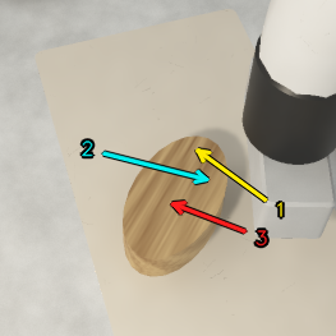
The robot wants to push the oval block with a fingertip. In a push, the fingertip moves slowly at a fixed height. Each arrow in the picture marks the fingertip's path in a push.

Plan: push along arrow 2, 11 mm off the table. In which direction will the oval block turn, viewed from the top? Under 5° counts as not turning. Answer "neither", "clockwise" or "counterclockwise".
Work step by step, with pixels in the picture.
The push goes from (104, 153) to (206, 179).
In the picture, it goes mostly right.
The center of mass is at (175, 204).
The push's line passes above the center of mass.
Pushing right, above the center of mass, turns it clockwise.
Answer: clockwise
